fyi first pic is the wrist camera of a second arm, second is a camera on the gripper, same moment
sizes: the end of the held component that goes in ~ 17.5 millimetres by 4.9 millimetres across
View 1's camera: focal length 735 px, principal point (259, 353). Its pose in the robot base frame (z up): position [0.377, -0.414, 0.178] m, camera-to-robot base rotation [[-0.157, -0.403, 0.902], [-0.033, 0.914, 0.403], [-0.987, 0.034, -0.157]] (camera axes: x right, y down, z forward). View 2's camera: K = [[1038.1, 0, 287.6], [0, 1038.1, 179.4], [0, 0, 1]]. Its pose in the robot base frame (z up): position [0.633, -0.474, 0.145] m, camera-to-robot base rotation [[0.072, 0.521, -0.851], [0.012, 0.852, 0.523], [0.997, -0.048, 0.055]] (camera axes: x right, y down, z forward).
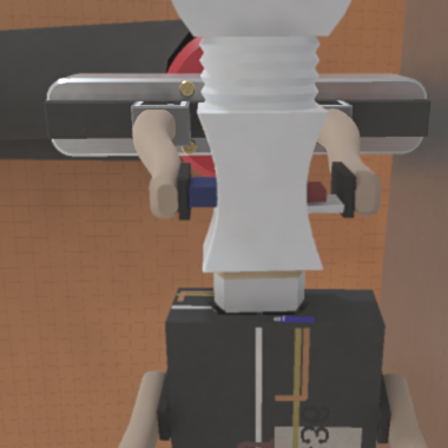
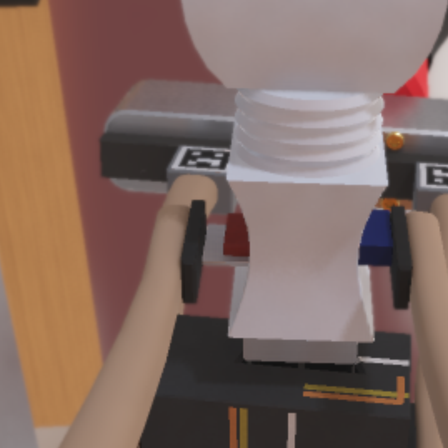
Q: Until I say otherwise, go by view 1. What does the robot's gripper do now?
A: Turn the held component 5° clockwise, as seen from its tail end. Then slide it straight in.
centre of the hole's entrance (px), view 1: (258, 308)
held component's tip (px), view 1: (260, 307)
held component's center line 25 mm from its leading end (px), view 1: (260, 175)
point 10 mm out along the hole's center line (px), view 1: (258, 258)
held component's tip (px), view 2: (299, 352)
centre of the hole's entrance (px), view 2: (301, 353)
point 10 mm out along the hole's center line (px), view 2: (303, 302)
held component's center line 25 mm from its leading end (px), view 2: (304, 219)
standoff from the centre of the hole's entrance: 0.2 mm
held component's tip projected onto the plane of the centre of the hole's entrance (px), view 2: (299, 353)
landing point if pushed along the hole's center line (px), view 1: (260, 308)
